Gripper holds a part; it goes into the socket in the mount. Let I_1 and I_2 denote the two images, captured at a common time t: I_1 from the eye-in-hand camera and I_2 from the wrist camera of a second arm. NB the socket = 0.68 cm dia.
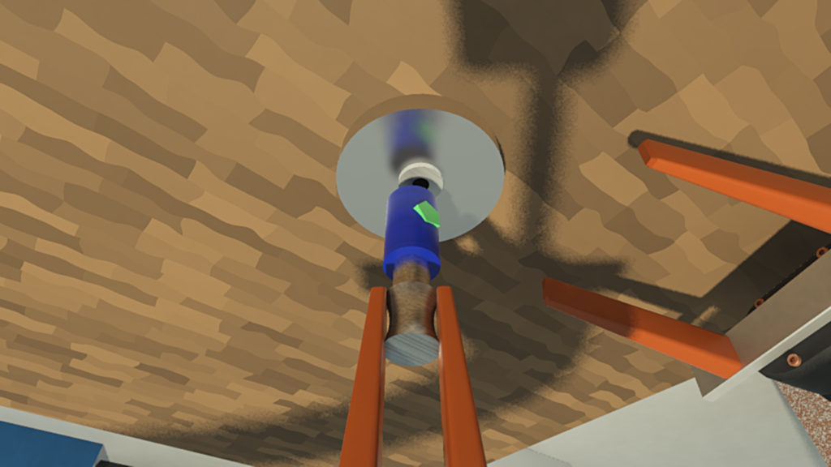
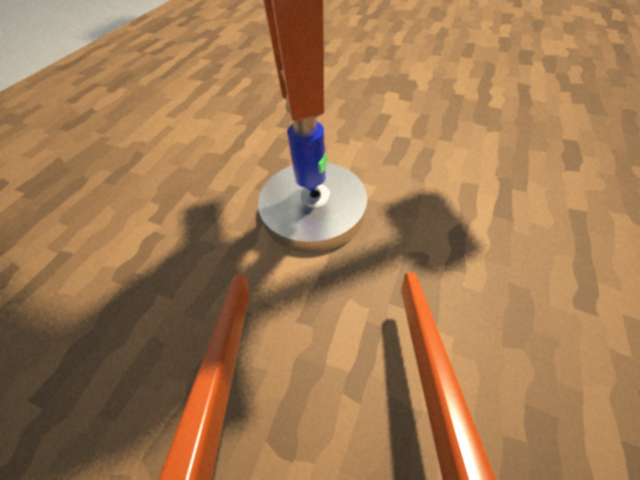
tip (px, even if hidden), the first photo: (411, 190)
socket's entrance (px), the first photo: (420, 184)
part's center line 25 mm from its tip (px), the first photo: (411, 234)
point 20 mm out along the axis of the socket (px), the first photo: (421, 218)
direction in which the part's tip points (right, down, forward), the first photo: [0.00, -0.69, 0.73]
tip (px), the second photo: (311, 188)
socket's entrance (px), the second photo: (314, 193)
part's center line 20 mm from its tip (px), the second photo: (308, 162)
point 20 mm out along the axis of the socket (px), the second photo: (312, 168)
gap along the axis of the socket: 2.1 mm
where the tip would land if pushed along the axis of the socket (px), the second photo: (311, 190)
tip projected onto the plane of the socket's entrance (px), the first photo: (411, 187)

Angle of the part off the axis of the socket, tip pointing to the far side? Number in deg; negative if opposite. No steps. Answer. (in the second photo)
-0.4

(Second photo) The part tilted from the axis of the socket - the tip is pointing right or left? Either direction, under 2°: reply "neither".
neither

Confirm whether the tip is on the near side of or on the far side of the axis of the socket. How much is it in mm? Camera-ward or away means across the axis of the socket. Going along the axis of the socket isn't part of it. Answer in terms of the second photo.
3.1 mm to the far side

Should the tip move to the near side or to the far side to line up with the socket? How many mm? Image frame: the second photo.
3.1 mm to the near side

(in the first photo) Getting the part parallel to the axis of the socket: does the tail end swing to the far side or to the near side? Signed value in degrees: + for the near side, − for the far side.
-0.2
